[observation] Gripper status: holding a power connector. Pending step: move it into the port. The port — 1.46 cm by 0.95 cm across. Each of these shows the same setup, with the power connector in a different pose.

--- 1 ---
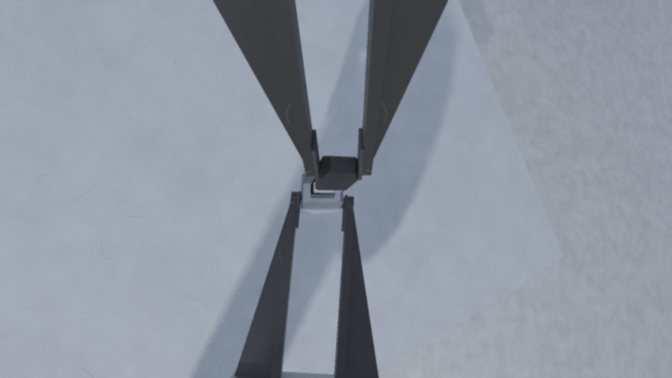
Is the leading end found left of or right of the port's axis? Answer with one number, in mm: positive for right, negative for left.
+2.0
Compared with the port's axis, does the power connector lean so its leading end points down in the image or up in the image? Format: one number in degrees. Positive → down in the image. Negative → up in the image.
0
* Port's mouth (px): [322, 186]
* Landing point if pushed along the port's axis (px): [326, 188]

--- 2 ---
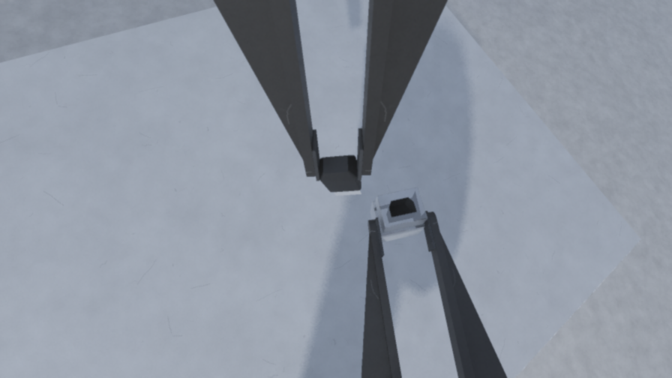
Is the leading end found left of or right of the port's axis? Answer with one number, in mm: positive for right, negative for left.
-31.5
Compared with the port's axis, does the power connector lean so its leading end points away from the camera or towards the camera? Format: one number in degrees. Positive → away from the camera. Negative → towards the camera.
+7
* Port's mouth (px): [401, 206]
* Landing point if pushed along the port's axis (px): [348, 188]
